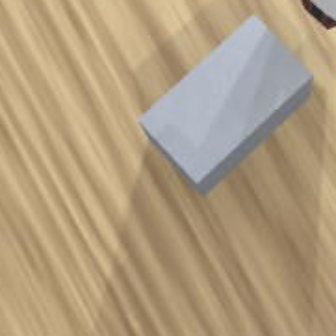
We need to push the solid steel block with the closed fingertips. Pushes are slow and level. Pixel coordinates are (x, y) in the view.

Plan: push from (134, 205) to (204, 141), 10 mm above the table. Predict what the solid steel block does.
It slides along with almost no turn.
